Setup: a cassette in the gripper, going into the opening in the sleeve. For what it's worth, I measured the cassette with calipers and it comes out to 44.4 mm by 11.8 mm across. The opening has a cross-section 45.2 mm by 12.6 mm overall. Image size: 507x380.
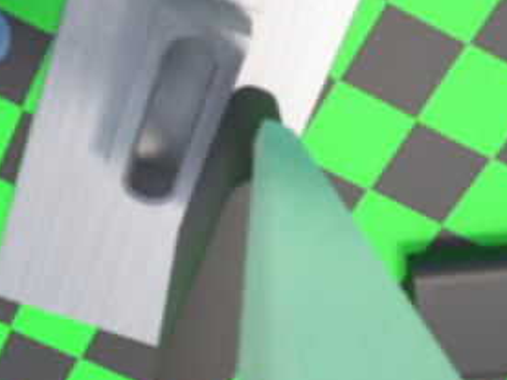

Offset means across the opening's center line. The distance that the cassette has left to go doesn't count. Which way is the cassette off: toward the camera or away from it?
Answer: Away from the camera, 3.8 mm.
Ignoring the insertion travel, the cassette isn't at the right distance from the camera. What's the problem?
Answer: It's too far from the camera.
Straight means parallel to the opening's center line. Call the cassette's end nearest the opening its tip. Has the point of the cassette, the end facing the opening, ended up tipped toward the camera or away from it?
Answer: Away from it
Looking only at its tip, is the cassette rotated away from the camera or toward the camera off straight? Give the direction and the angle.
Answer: Away from the camera, 5°
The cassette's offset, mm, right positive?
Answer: 15.4 mm
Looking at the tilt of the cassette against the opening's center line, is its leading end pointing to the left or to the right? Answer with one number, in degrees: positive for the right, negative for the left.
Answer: 0
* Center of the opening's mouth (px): (170, 125)
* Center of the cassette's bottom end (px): (226, 173)
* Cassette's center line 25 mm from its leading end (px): (225, 224)
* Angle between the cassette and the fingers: 3°
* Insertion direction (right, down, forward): [0.06, -0.32, 0.94]
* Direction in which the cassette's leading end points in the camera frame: [0.04, -0.24, 0.97]
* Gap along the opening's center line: 12.5 mm
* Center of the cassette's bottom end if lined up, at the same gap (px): (163, 146)
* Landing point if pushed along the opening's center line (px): (228, 149)
